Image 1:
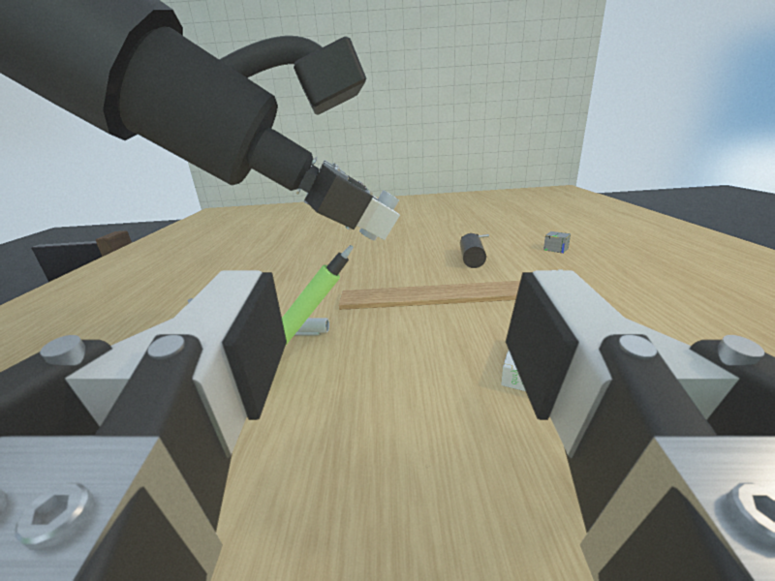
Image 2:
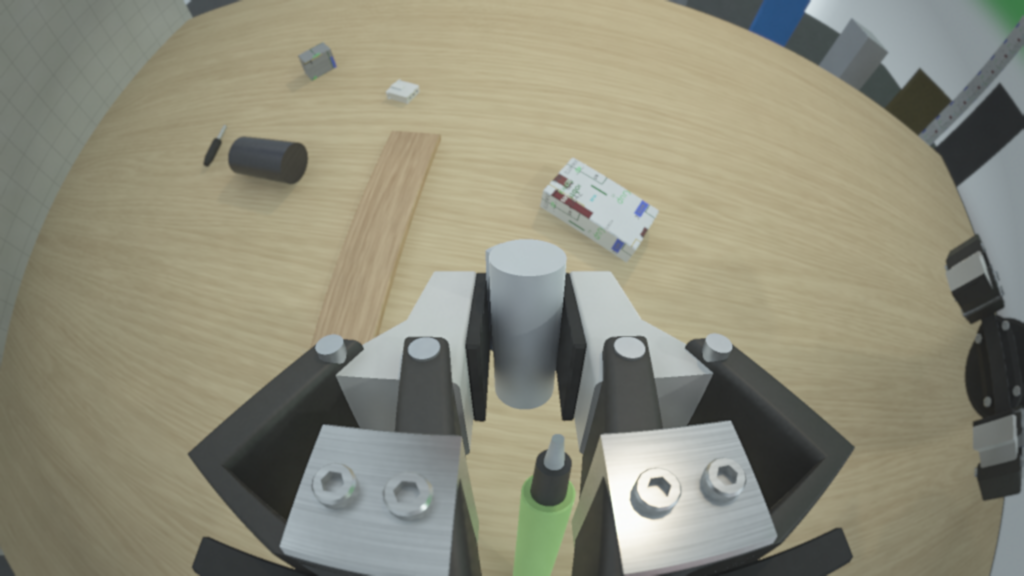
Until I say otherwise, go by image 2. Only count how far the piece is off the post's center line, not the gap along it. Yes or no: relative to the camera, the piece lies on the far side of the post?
Yes

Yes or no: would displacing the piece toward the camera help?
Yes

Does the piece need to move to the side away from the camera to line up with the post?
No

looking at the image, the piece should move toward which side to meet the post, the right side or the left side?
the right side

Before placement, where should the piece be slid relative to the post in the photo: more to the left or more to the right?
It should be slid more to the right.

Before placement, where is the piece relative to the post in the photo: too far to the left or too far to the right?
It's too far to the left.

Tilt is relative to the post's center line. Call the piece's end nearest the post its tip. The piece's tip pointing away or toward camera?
away
